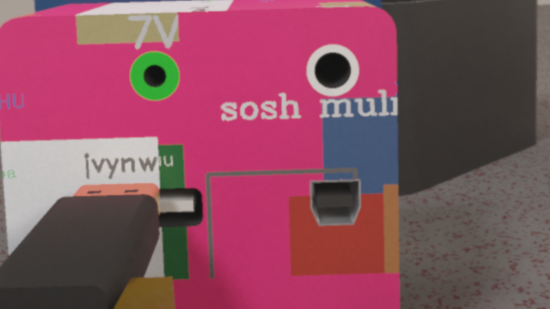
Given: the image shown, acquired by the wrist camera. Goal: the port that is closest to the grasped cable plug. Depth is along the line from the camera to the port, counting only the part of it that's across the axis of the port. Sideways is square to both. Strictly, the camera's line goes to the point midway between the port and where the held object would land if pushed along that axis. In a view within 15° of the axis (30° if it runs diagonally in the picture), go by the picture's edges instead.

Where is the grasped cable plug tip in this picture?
(119, 201)
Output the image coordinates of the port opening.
(161, 208)
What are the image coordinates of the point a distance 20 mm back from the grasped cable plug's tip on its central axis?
(95, 240)
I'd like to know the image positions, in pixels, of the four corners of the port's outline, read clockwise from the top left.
(118, 189), (202, 187), (203, 226), (120, 228)
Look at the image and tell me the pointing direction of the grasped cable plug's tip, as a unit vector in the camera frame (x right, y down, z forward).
[0.01, -0.11, 0.99]
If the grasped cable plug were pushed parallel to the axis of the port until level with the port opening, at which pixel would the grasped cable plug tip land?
(122, 196)
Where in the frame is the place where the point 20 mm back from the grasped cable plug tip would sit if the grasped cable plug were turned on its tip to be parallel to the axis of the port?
(96, 240)
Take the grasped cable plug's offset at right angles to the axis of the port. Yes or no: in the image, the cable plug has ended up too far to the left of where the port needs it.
Yes
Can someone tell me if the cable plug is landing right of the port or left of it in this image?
It's landing left of it.
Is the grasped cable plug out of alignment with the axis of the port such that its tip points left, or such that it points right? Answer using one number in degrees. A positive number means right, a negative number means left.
0.4
